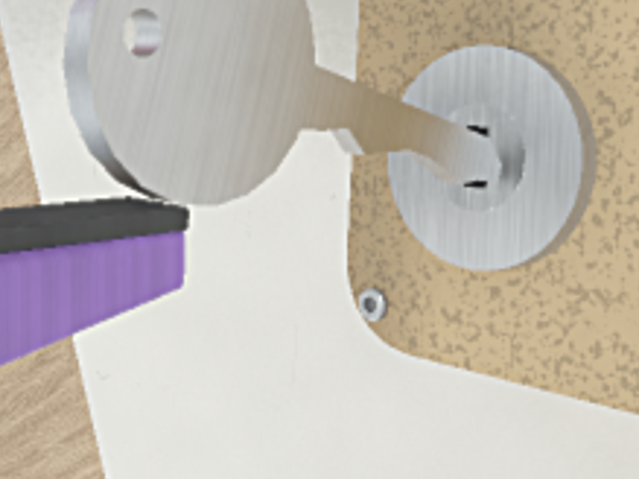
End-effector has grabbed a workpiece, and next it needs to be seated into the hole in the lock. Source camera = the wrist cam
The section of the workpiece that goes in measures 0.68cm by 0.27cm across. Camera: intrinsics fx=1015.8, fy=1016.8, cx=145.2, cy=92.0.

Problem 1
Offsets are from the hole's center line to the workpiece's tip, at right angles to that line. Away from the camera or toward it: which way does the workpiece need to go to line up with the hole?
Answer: away
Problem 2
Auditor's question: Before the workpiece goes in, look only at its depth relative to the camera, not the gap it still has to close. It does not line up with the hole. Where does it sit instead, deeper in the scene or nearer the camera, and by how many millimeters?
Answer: Nearer the camera, 3.3 mm
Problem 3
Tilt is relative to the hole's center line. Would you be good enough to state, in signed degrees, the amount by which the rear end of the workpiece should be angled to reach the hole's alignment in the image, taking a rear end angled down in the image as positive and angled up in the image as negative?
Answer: +12°
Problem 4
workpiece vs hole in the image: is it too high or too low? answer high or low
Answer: low
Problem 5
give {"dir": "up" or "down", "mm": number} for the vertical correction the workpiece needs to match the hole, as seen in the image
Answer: {"dir": "up", "mm": 1.8}
